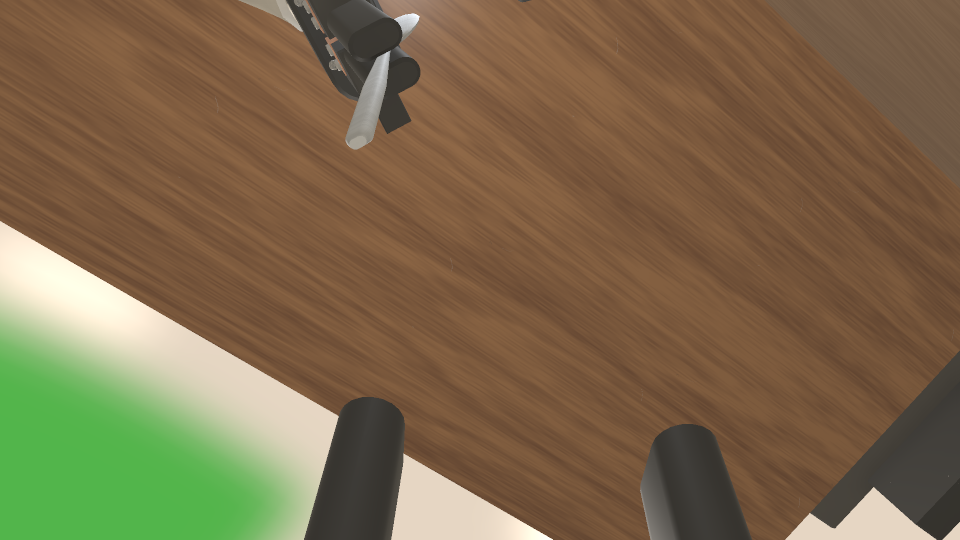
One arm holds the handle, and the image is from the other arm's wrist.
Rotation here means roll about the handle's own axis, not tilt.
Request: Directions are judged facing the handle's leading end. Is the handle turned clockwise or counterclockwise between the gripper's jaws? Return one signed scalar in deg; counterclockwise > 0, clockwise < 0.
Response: 5
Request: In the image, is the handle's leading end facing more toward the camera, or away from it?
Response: Toward
